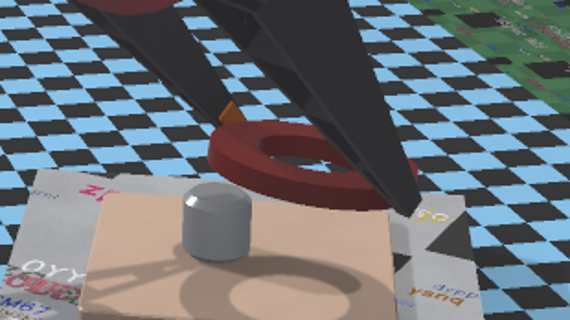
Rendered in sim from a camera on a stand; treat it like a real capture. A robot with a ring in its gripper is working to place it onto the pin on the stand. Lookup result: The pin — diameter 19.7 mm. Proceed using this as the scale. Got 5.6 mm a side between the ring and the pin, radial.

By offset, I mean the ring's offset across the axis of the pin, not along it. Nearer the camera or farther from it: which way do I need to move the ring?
Farther from it.

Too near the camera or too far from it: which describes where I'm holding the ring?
Too near the camera.

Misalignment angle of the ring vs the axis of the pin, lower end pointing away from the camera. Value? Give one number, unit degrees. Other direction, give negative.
-5

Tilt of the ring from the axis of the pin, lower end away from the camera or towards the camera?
Towards

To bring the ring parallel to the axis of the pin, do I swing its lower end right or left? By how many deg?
6° right

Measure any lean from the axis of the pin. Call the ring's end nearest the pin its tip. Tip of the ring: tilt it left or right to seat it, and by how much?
Right by 6°
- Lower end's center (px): (310, 174)
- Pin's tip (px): (217, 192)
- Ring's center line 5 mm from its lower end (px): (312, 157)
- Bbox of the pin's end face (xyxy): [190, 182, 245, 203]
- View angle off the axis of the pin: 68°
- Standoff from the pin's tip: 17.9 mm
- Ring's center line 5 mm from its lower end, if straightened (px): (310, 157)
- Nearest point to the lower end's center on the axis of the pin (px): (219, 134)
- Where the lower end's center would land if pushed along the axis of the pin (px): (307, 235)
